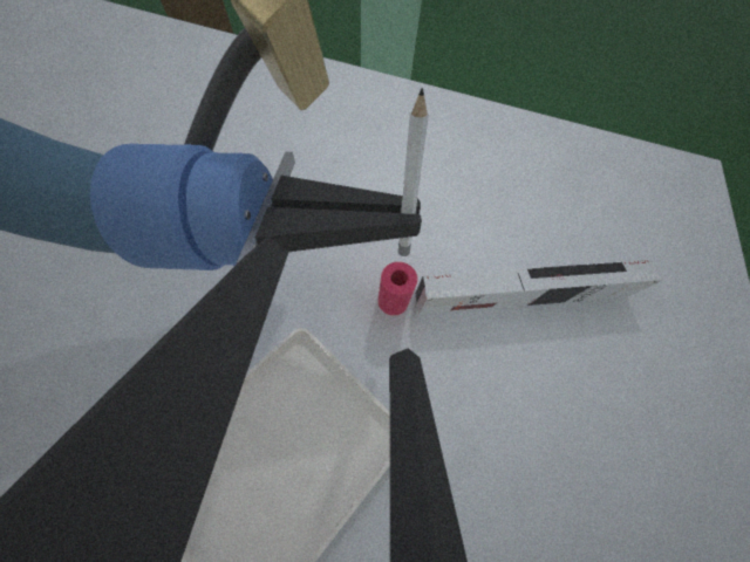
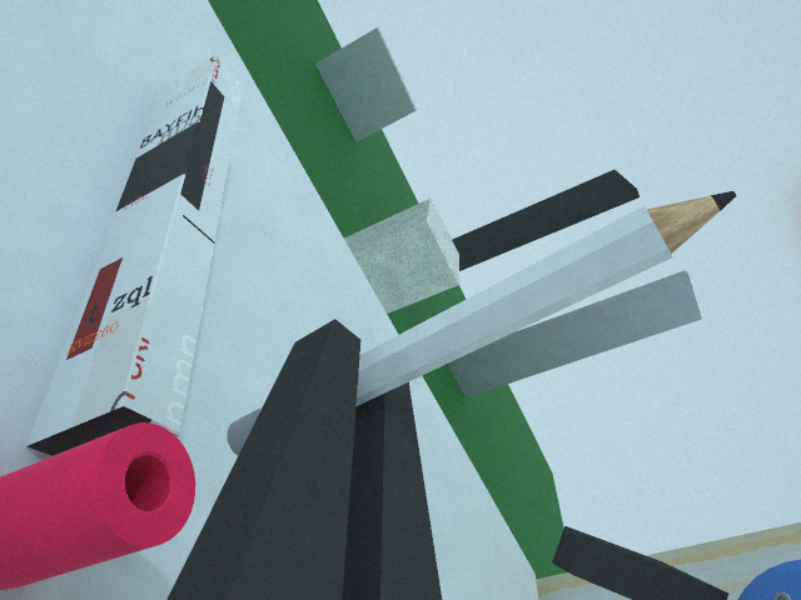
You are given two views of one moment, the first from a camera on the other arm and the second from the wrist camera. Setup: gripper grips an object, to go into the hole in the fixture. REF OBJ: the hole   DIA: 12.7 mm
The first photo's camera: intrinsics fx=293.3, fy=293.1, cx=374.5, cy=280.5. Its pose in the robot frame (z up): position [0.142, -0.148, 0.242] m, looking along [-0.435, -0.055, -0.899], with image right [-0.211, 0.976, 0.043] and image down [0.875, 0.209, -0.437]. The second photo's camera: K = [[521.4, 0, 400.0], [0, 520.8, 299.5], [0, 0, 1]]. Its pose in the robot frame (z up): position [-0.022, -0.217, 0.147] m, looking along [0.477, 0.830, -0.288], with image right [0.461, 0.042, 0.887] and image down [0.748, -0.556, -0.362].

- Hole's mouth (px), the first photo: [399, 277]
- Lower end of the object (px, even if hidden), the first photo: [403, 253]
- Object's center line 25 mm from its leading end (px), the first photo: [407, 224]
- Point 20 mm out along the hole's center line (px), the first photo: [402, 264]
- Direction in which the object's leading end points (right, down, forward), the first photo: [0.00, 0.60, 0.80]
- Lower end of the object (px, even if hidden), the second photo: [240, 440]
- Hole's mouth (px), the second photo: [150, 481]
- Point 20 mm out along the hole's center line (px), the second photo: [218, 458]
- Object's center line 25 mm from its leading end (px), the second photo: [326, 397]
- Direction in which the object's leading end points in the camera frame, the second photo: [-0.78, 0.44, 0.44]
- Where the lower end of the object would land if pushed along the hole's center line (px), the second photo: [137, 476]
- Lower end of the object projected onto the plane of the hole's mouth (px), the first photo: [398, 273]
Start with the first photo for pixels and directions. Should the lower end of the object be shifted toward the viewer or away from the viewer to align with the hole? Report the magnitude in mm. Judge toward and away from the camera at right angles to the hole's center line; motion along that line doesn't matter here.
4 mm toward
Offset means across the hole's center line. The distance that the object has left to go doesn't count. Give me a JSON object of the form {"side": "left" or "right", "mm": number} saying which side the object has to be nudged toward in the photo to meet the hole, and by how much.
{"side": "right", "mm": 1}
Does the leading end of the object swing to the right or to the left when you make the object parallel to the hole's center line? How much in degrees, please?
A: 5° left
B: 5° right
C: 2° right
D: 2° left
A
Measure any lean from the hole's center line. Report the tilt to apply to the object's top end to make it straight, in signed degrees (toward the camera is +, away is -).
+10°
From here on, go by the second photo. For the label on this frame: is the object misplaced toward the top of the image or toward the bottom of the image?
Top
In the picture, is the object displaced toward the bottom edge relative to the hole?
No
